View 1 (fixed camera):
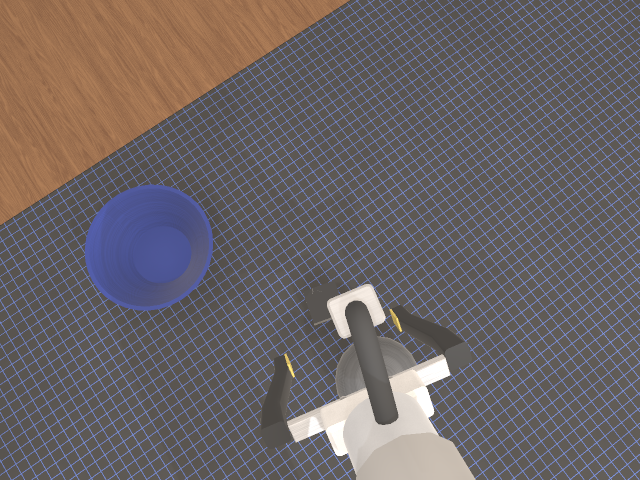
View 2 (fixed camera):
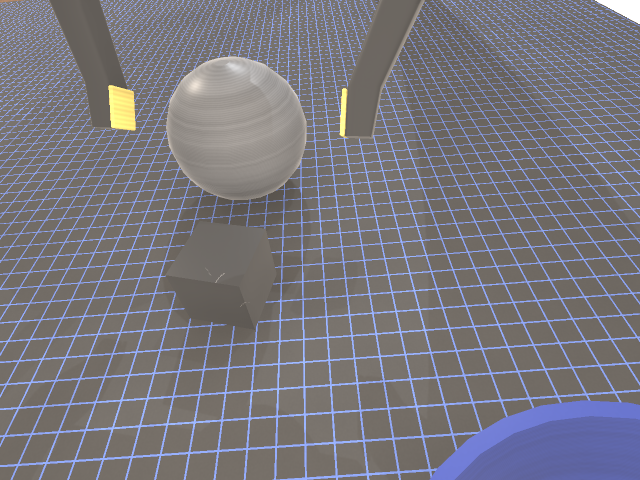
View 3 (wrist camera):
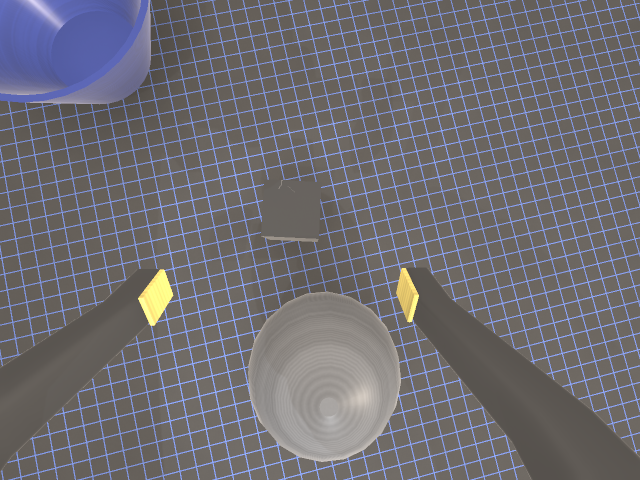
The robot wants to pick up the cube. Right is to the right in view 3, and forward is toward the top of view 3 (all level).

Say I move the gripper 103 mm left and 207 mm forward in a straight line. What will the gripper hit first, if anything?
Nothing
